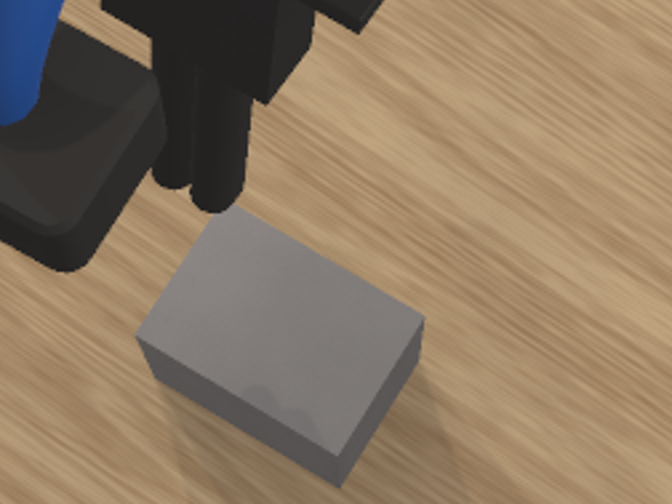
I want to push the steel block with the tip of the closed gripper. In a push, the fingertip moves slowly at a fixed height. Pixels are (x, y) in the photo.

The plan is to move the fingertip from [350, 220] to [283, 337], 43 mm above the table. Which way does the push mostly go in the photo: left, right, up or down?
down

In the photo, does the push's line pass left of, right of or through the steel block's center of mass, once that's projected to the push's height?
Through it

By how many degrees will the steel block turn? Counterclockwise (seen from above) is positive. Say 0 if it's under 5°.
0
